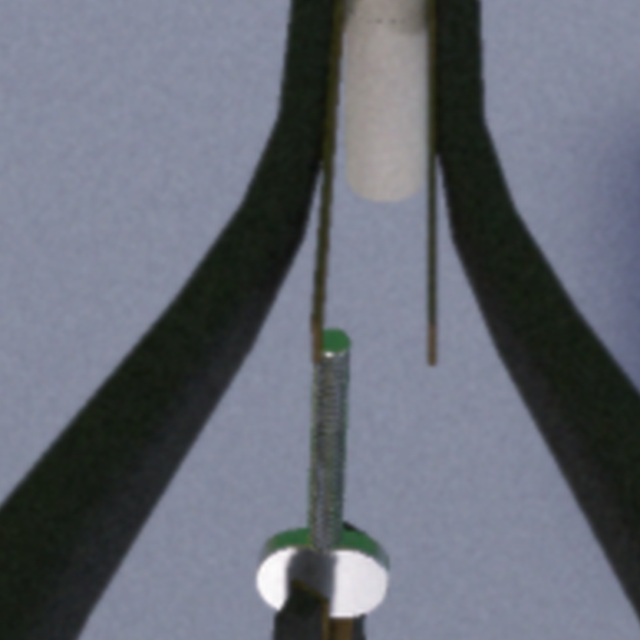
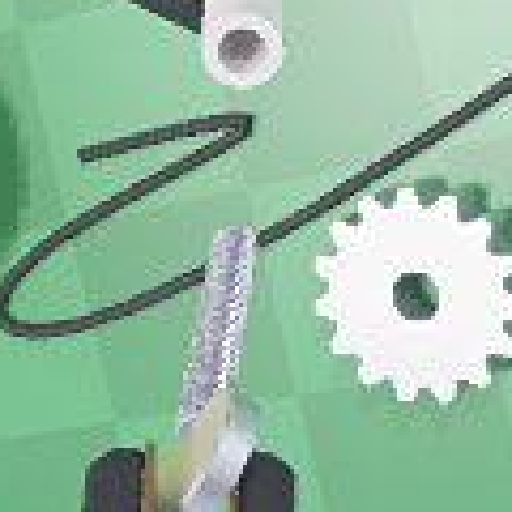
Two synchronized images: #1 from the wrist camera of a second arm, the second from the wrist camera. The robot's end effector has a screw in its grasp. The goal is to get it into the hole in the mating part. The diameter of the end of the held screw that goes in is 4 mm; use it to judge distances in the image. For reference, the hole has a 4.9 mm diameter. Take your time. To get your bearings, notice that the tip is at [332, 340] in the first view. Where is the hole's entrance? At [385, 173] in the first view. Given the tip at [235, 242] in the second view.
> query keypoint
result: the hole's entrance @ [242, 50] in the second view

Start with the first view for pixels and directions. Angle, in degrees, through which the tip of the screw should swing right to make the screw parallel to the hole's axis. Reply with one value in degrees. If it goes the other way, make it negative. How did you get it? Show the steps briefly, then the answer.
Tip at [332, 340]
30 mm back along its center line: [323, 553]
If it were straight, that would be at [335, 537]
The difference has a component of 11.8 px left
At about 8.9 px/mm, that's 11.8 / 8.9 = 1.3 mm
Its rear end leans asin(1.3 / 30) = 2° that way, so its tip points right
Answer: -2
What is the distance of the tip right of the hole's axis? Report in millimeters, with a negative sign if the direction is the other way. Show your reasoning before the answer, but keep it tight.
Tip at [332, 340], hole at [385, 173]
Gap along the axis ≈ 25.0 mm
Pushed straight in, it lands at [329, 152]
Its miss has a component of 56.5 px left
Scale that way ≈ 10.19 px/mm
Offset = 56.5 / 10.19 = 5.5 mm
Answer: -5.5
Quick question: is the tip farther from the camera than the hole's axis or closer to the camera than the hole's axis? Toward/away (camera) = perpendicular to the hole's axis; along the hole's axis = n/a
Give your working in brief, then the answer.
The first view: tip at [332, 340], hole at [385, 173]
The second view: tip at [235, 242], hole at [242, 50]
Let g be the gap along the axis, d the offset away from the first view's camera, and s the offset to the right in the first view
s ≈ -5.5 mm
In the first view it looks 16.7 mm out along the axis: 0.75 g - 0.66 d - 0.02 s = 16.7
In the second view it looks 16.5 mm out along the axis: 0.43 g + 0.48 d - 0.77 s = 16.5
Solving: g = 24.9 mm, d = 3.2 mm
Answer: Farther
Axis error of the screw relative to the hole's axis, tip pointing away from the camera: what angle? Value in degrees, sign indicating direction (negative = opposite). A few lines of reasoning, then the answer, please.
Tip at [332, 340]
30 mm back along its center line: [323, 553]
If it were straight, that would be at [335, 537]
The difference has a component of 16.5 px closer to the camera
At about 8.13 px/mm, that's 16.5 / 8.13 = 2.0 mm
Its rear end leans asin(2.0 / 30) = 4° that way, so its tip points farther from the camera
Answer: +4
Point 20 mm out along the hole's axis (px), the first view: [385, 327]
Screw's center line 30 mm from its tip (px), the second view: [197, 455]
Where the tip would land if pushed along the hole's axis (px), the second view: [238, 109]
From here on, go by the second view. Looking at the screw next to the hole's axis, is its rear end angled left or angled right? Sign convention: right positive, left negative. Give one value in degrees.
-5
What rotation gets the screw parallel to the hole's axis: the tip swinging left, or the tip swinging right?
Left
